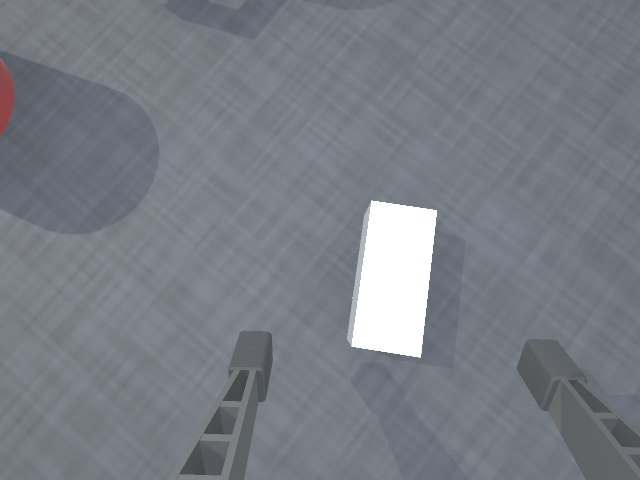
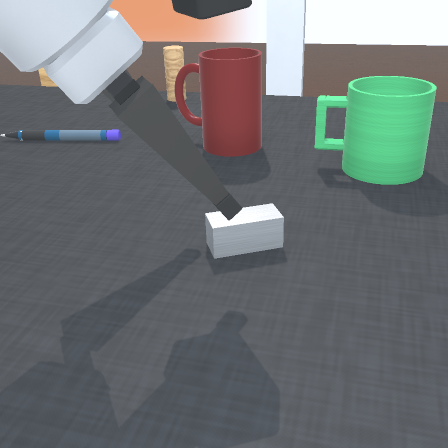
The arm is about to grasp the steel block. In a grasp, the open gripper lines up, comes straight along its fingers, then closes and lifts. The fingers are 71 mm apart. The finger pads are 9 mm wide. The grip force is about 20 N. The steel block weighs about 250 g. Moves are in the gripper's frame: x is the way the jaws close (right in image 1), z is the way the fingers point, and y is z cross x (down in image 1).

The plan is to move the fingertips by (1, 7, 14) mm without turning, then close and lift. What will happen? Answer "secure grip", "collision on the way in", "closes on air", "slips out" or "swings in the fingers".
closes on air

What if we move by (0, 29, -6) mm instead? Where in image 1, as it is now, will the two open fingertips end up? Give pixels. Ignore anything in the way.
(273, 435) and (505, 442)
